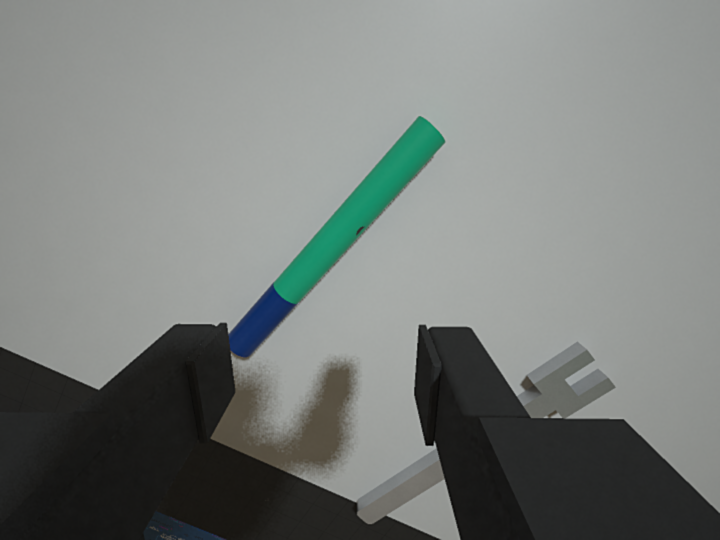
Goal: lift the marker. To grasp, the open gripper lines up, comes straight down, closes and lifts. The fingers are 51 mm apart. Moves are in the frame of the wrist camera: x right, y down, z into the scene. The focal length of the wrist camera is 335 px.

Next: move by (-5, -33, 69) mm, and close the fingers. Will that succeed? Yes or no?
Yes

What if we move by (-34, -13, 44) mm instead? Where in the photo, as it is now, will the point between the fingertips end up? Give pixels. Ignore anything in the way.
(252, 298)

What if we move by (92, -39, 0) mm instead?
(655, 217)

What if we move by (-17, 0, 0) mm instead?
(262, 359)

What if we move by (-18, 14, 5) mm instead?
(265, 401)
